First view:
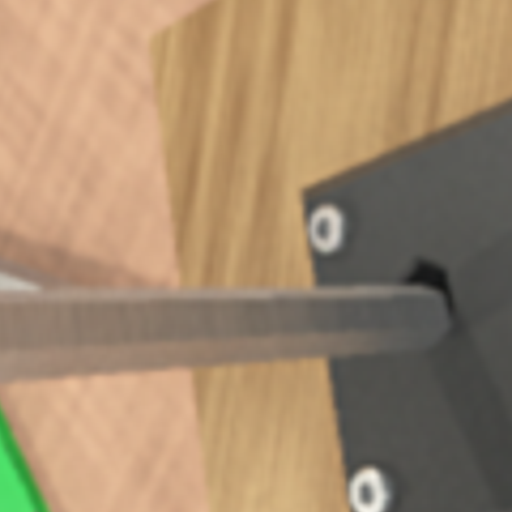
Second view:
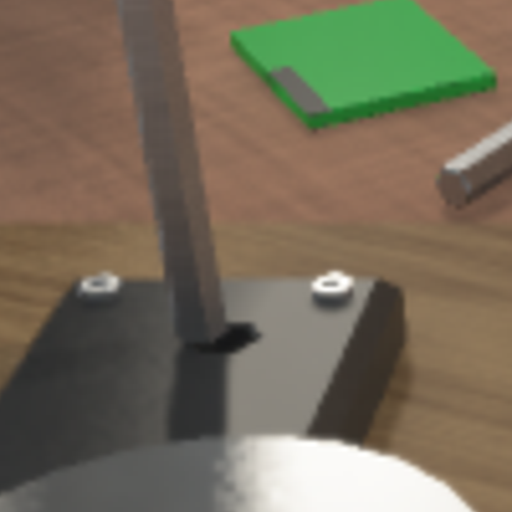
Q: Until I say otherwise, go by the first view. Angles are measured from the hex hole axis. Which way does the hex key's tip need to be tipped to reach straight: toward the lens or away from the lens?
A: Toward the lens, by 4°.
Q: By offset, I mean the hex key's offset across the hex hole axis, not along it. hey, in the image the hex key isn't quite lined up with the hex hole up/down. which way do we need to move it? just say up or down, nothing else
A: up
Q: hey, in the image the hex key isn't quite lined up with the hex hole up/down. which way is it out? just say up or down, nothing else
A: down
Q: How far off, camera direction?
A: 1.3 mm too close to the camera.
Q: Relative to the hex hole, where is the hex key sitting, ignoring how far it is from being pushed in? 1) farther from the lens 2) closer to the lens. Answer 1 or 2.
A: 2
